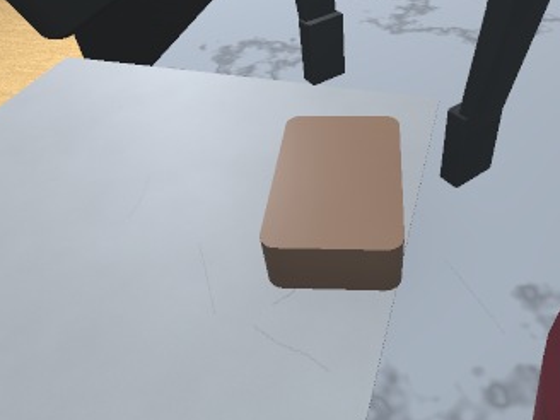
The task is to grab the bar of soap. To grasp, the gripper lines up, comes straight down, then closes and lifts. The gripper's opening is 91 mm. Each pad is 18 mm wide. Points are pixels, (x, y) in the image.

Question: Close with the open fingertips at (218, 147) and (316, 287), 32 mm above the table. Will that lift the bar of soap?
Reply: No
